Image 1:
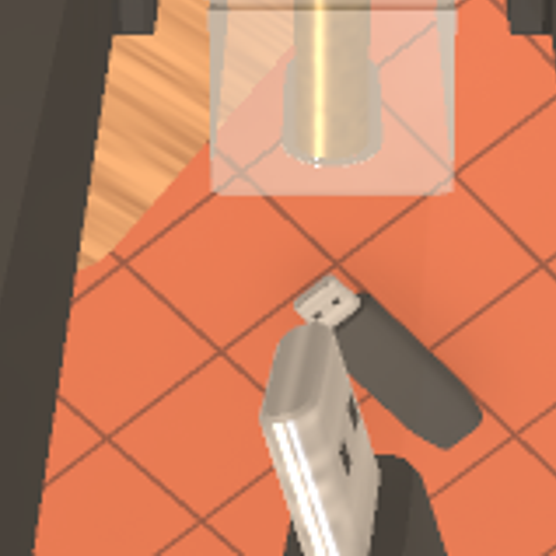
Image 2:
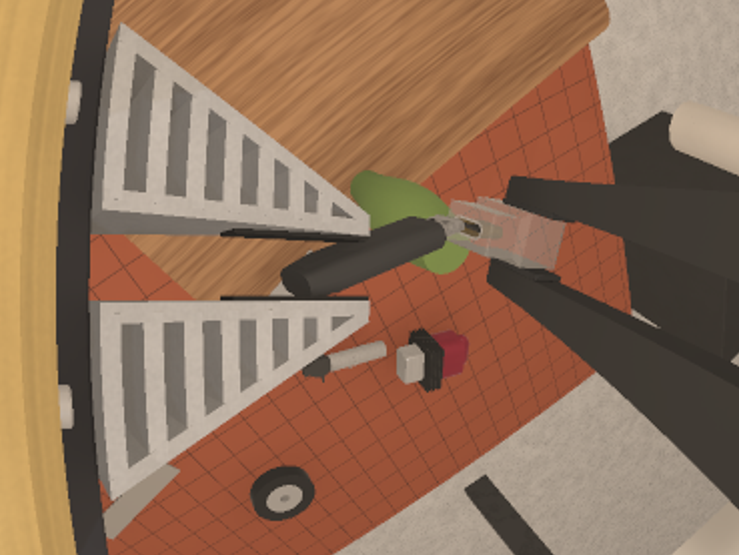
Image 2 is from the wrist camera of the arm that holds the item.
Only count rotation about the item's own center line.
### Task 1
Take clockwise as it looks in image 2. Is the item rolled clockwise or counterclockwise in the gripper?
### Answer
Clockwise
